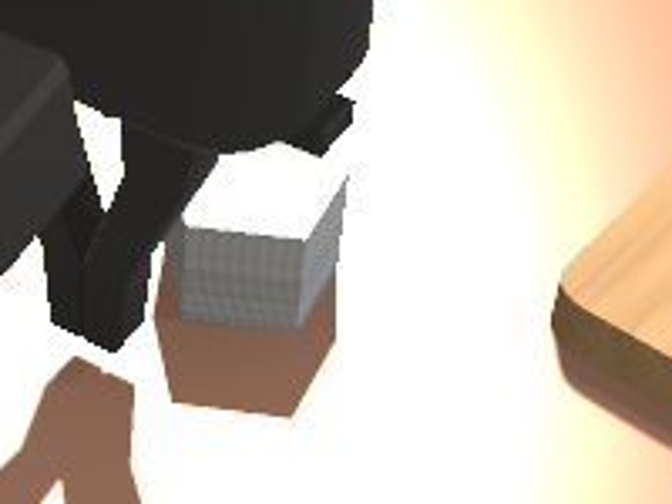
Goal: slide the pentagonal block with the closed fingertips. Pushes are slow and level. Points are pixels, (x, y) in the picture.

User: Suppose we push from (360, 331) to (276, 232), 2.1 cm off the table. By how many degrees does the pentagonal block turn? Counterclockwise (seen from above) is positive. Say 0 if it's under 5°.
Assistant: 0
